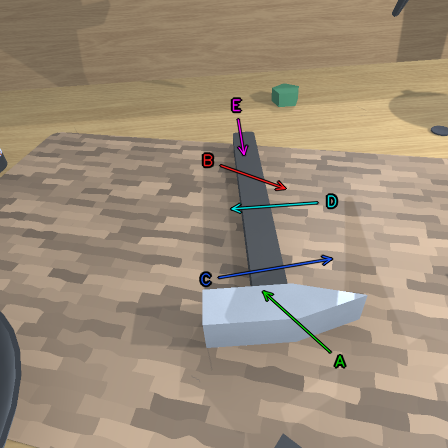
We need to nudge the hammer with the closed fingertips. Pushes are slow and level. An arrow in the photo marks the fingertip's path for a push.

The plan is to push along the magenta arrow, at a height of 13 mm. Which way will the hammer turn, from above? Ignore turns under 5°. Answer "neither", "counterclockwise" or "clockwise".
neither
